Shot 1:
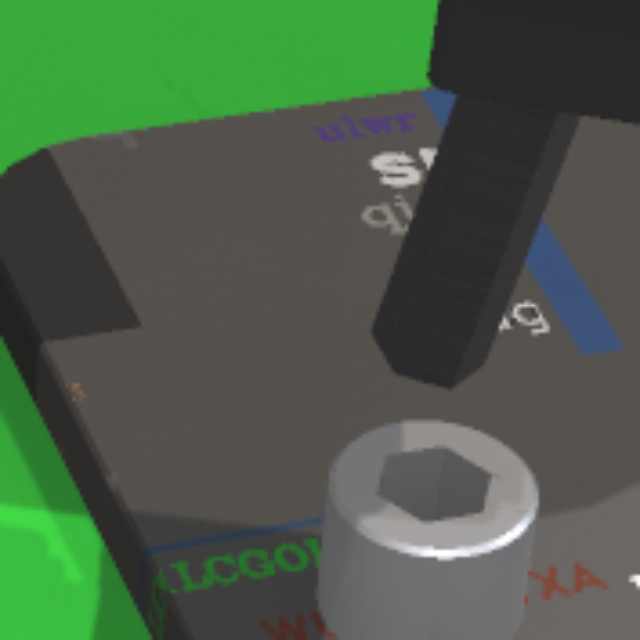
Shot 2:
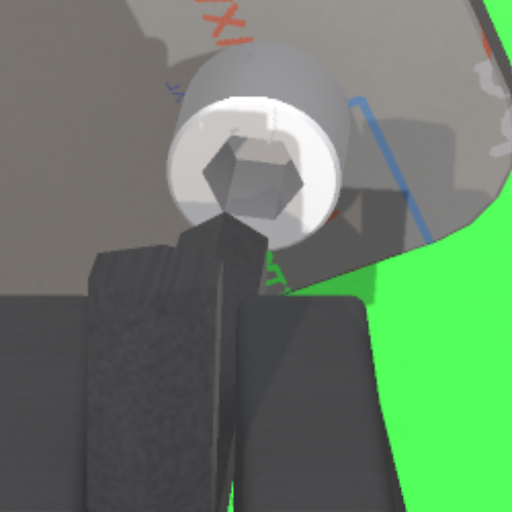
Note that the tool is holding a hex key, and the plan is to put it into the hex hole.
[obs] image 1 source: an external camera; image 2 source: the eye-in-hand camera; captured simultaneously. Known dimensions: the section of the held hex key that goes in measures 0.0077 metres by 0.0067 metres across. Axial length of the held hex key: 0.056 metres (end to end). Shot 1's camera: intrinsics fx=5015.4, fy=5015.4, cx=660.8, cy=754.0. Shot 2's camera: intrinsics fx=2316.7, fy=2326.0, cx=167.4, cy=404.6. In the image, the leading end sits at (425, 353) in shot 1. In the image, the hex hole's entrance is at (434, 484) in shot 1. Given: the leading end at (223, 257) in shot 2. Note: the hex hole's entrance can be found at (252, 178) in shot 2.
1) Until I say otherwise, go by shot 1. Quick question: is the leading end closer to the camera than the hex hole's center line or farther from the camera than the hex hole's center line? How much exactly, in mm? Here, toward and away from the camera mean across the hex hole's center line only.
Farther, 1.2 mm
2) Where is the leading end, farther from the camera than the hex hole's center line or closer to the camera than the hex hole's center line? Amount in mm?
Farther, 1.2 mm
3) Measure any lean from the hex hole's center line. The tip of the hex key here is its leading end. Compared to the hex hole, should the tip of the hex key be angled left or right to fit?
Right.
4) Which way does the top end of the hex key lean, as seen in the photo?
Right
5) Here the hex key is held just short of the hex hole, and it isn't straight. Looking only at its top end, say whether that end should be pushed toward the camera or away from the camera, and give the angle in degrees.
Away from the camera, 2°
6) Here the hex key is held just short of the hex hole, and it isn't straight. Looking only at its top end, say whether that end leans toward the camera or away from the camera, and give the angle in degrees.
Toward the camera, 2°
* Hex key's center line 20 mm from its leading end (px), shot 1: (513, 120)
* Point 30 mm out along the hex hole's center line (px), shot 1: (479, 112)
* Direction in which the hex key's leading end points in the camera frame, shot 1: [-0.30, 0.67, 0.68]
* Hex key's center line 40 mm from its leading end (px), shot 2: (172, 484)
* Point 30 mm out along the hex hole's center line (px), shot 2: (206, 389)
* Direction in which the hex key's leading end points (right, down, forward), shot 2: [0.10, -0.40, 0.91]
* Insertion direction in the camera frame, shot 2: [0.14, -0.56, 0.82]
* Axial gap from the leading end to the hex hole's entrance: 9.8 mm
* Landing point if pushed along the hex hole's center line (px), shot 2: (238, 194)
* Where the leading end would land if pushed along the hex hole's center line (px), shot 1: (411, 469)
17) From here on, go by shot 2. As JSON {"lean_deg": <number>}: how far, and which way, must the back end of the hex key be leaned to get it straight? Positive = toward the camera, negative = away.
{"lean_deg": -11}
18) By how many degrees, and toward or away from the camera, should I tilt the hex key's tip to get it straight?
11 degrees, toward the camera.
